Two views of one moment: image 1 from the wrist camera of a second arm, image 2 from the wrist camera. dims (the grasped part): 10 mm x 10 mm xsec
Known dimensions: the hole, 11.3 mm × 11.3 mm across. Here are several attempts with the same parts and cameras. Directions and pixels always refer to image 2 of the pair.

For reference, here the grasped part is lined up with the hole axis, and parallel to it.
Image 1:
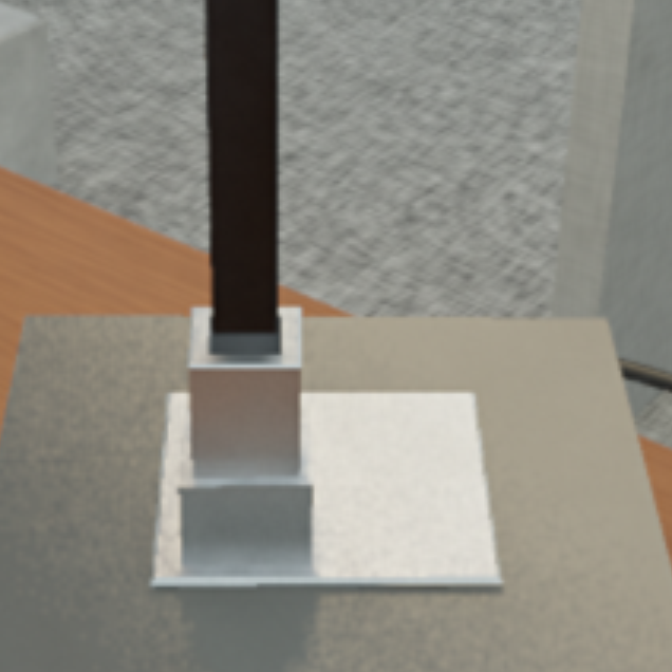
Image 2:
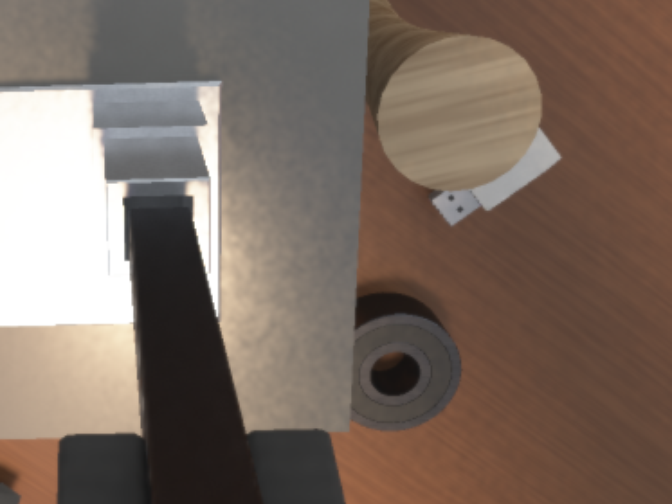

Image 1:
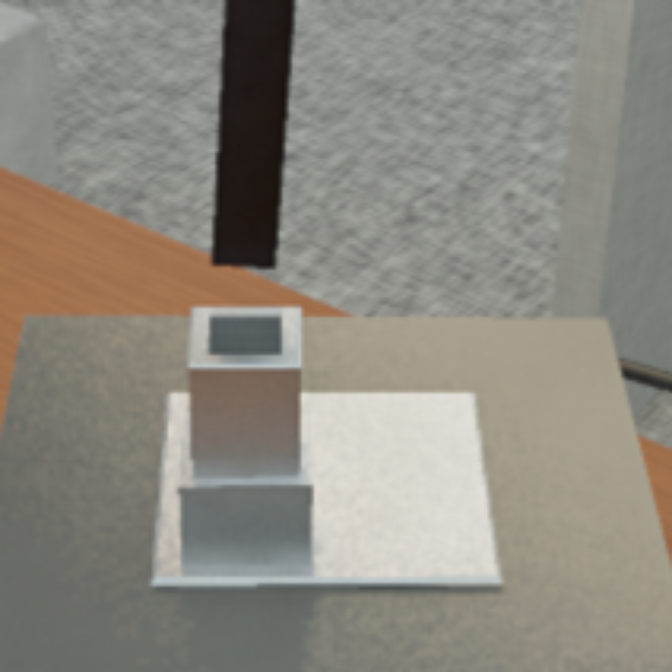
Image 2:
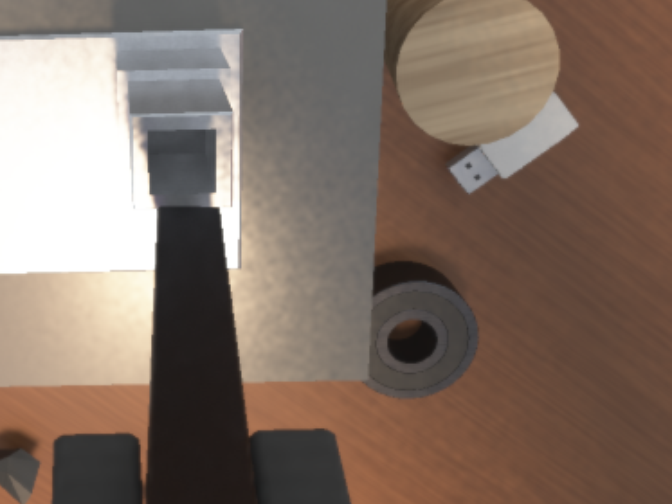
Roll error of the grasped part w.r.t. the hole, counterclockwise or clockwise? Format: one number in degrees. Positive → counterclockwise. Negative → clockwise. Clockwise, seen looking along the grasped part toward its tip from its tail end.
0
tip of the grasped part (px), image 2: (188, 235)

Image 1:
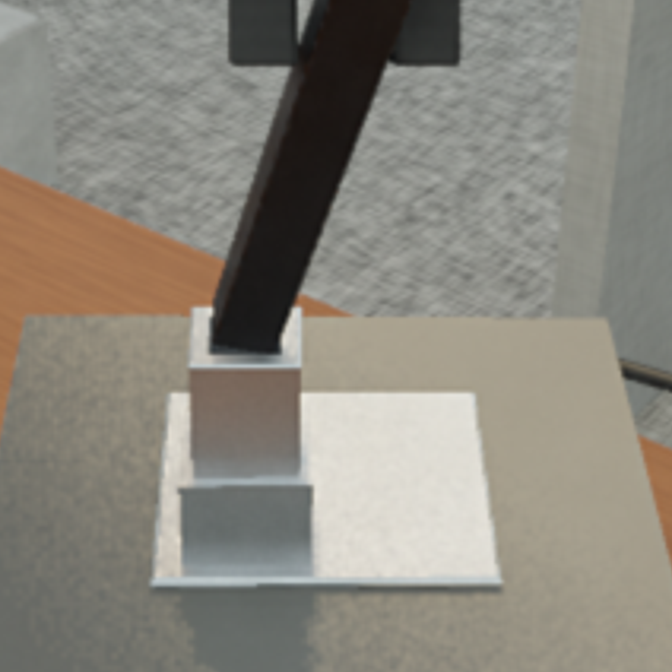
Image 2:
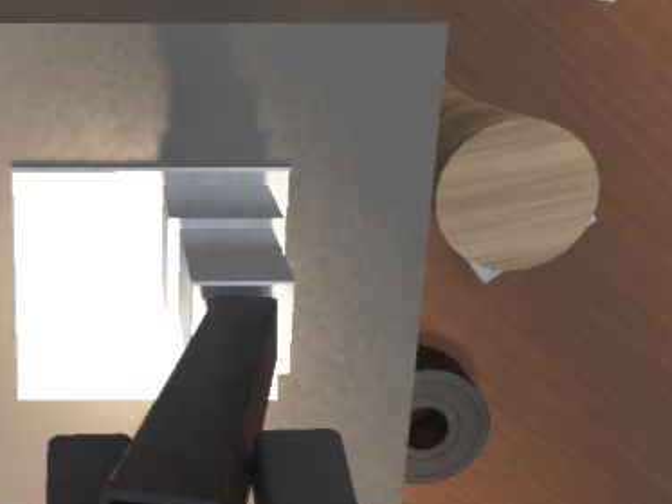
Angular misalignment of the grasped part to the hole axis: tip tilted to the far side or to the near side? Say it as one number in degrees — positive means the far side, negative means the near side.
19
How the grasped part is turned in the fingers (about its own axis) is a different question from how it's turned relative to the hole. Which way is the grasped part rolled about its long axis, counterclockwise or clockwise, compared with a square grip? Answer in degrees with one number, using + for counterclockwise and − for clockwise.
-2
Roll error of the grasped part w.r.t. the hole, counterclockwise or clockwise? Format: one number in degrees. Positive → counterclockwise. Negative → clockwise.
2
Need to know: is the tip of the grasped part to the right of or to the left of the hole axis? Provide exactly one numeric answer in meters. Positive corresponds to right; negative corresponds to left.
0.0007
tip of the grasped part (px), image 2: (245, 327)

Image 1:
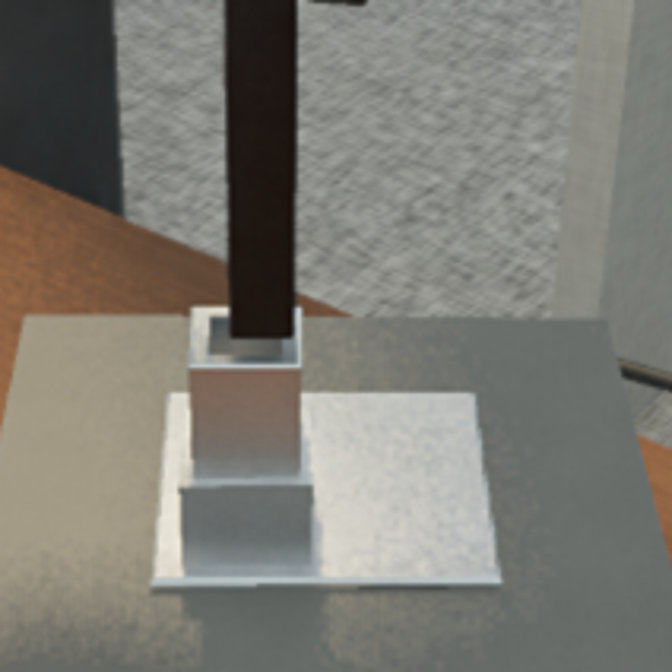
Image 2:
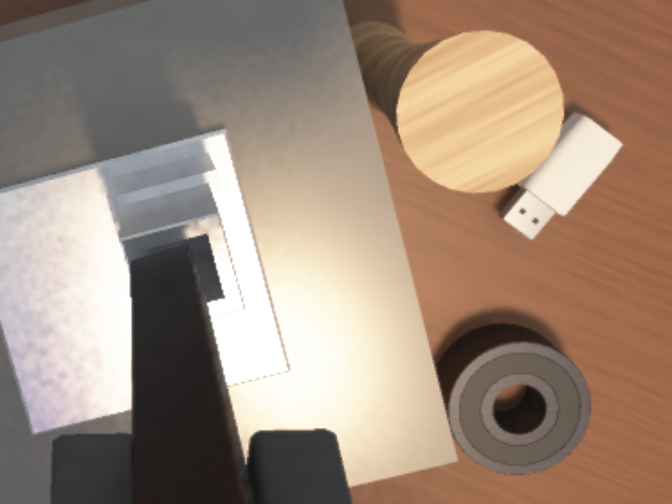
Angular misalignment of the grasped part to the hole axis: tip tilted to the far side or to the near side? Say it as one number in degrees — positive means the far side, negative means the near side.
0
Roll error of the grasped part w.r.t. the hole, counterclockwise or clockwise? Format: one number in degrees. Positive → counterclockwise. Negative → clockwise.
3
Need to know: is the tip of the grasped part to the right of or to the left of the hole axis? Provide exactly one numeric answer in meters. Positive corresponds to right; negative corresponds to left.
-0.0025
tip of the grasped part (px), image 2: (168, 280)
